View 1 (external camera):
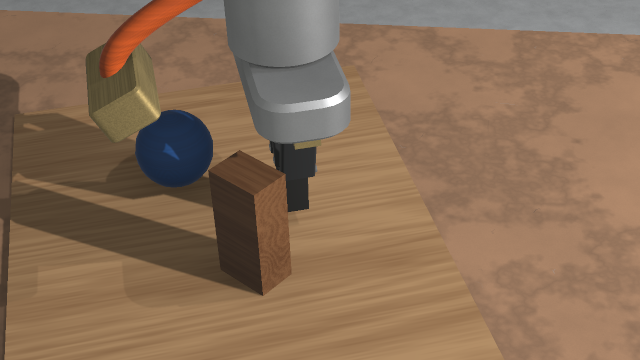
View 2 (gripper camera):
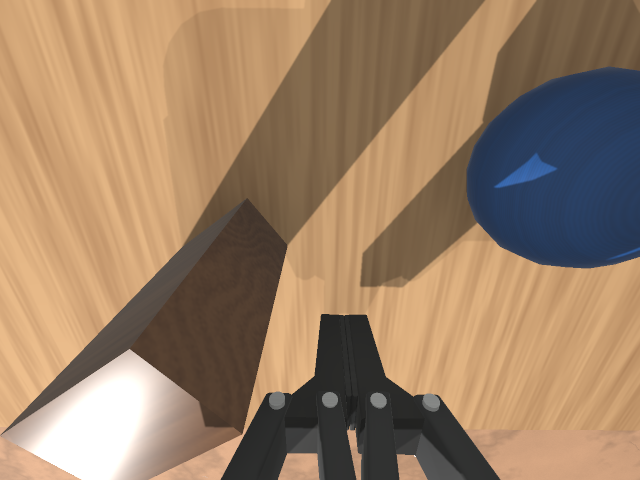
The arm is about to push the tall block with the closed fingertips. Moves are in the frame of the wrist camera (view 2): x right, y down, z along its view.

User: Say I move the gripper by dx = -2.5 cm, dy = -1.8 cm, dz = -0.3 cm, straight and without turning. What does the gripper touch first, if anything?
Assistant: The tall block

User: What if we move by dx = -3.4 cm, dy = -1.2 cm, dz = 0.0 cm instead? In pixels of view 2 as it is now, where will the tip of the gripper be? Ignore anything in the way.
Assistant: (263, 302)
